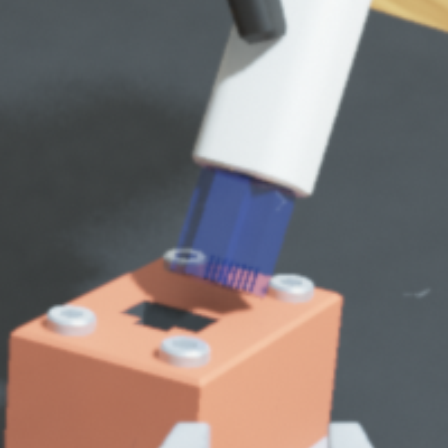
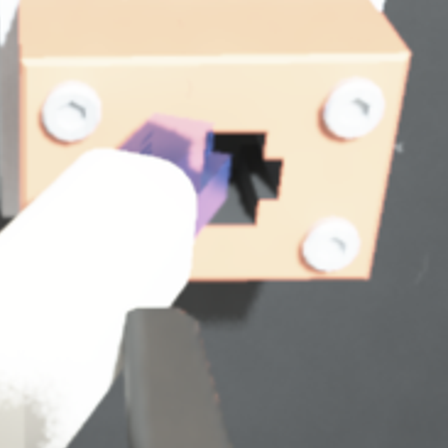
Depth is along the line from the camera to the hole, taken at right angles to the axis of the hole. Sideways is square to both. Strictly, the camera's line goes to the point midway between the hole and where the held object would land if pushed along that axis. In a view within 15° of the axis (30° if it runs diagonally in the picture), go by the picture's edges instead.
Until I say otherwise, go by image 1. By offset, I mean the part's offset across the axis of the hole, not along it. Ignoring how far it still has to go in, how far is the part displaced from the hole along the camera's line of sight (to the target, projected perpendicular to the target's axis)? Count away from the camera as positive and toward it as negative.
+4 mm
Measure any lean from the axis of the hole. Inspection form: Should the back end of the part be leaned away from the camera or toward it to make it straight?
The back end should be leaned 22° toward the camera.
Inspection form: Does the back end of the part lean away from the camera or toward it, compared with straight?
The back end leans 22° away from the camera.
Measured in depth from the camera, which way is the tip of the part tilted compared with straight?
Toward the camera
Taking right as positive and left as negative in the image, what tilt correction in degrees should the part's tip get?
13°
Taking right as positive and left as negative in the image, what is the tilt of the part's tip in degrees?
-13°
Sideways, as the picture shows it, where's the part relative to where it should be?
Too far right
